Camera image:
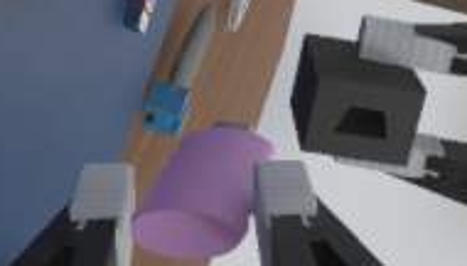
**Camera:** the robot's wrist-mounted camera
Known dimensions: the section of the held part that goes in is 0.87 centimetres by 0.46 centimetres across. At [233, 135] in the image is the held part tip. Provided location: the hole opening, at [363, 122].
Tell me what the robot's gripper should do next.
Tilt the held part's back end 8° right and 10° farther from the camera, pivoting on its tip. Turn it 9° clockwise, as seen from its back end. Move the held part 21.2 mm right and 11.8 mm farther from the camera. Then guide it straight in.

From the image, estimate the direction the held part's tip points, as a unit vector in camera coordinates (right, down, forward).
[0.18, -0.23, 0.96]

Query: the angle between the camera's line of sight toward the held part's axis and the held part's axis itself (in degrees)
19

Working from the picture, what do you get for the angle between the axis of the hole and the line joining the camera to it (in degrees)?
26

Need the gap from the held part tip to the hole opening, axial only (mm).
18.0

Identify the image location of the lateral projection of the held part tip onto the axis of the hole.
[381, 169]

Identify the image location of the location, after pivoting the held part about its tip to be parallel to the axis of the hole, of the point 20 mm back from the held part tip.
[238, 197]

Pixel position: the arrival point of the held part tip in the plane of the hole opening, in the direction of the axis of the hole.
[230, 91]

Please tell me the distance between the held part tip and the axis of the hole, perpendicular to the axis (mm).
24.3

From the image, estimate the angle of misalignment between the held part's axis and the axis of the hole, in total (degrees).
13
